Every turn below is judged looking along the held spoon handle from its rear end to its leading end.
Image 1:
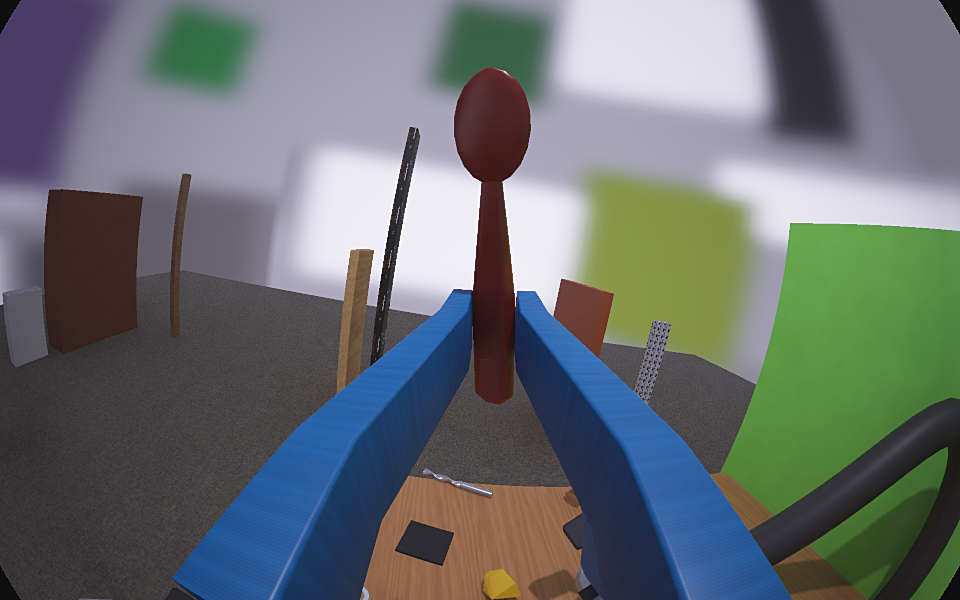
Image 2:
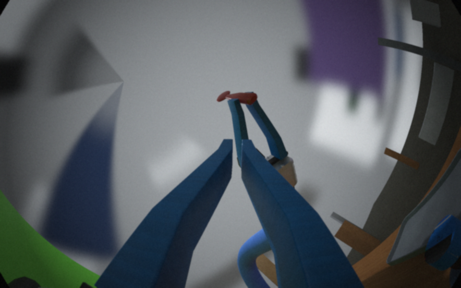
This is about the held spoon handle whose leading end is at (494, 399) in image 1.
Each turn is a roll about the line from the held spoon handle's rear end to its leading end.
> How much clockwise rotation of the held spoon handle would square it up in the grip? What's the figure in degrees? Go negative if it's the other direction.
-20
